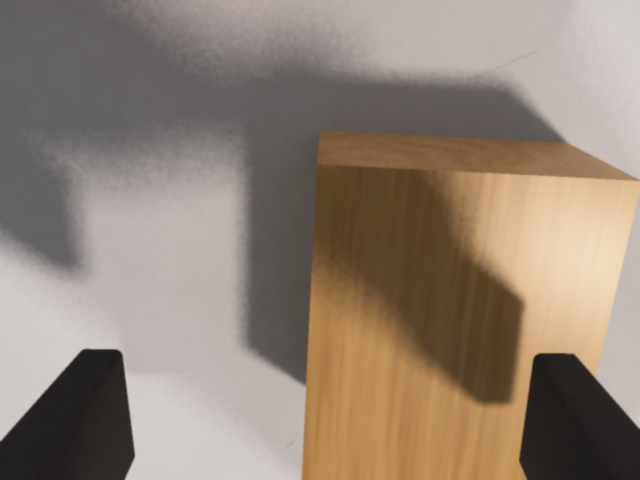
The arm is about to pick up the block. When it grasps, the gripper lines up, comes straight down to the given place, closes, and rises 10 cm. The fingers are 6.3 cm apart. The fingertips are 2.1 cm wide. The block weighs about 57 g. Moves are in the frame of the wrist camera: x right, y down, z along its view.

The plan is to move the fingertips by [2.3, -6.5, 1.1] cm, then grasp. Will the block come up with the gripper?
No
